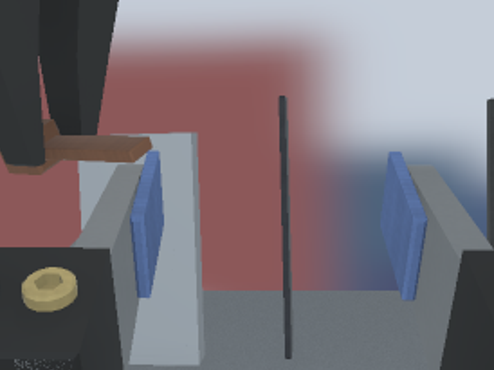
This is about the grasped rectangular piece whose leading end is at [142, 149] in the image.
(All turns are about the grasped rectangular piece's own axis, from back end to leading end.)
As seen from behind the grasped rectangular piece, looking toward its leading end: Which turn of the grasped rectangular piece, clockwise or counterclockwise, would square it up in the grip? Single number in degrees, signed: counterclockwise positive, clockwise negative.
20
